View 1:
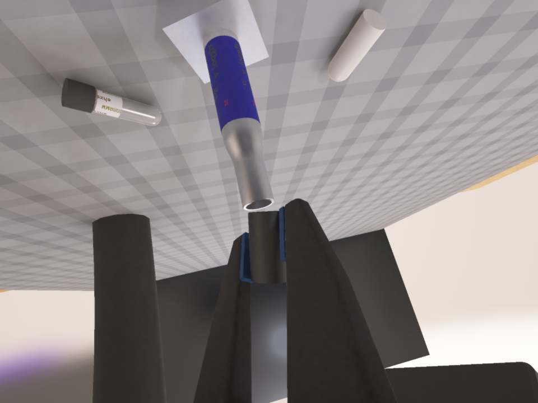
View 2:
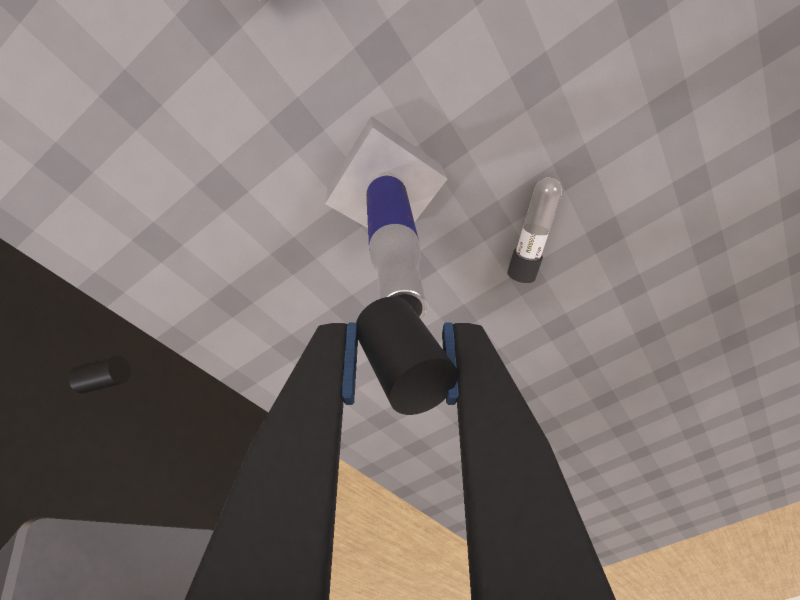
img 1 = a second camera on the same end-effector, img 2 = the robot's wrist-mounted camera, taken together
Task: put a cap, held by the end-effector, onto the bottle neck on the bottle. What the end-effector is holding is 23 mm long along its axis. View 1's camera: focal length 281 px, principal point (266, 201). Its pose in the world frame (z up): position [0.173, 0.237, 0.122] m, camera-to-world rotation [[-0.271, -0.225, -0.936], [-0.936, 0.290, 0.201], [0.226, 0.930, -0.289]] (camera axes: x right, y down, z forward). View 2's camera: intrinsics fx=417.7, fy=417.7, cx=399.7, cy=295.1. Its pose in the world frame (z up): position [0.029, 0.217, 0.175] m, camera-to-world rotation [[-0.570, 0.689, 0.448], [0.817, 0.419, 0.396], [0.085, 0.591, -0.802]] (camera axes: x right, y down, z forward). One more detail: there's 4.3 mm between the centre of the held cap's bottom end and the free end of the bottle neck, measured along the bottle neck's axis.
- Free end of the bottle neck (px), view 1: (258, 205)
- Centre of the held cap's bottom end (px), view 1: (269, 211)
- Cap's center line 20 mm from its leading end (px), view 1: (272, 269)
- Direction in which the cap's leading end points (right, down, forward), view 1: [-0.05, -1.00, 0.05]
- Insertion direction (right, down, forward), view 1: [-0.23, -0.93, 0.29]
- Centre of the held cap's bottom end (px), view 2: (384, 322)
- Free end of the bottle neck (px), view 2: (403, 309)
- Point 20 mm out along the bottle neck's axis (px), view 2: (412, 367)
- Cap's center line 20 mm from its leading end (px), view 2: (418, 378)
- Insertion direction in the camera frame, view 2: [-0.09, -0.59, 0.80]
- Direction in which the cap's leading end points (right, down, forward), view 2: [-0.38, -0.53, 0.76]
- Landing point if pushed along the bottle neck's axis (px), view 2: (383, 311)
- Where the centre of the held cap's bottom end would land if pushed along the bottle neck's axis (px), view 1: (266, 199)

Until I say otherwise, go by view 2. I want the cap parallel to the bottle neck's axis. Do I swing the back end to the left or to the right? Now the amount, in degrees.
Left, 18°

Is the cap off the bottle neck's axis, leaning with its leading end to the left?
Yes

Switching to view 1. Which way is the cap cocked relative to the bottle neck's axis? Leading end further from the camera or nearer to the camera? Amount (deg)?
Nearer, 14°

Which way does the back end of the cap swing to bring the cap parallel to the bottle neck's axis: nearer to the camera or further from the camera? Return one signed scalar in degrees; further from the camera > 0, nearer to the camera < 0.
-14
